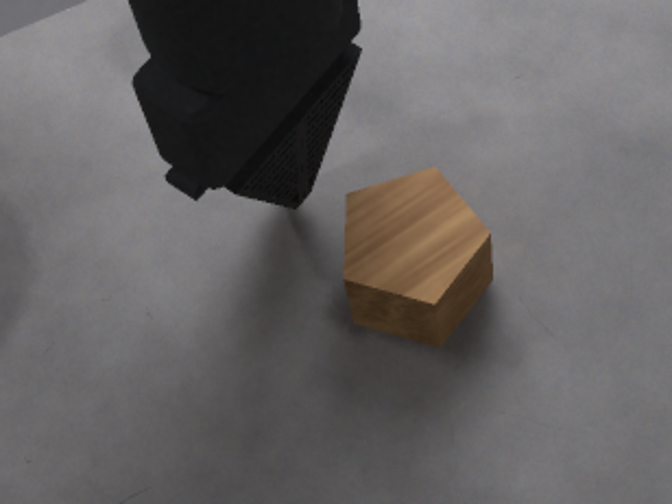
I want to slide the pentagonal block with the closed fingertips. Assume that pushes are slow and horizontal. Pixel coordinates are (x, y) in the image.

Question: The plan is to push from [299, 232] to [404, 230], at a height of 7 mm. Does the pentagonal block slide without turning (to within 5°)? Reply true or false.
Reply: false
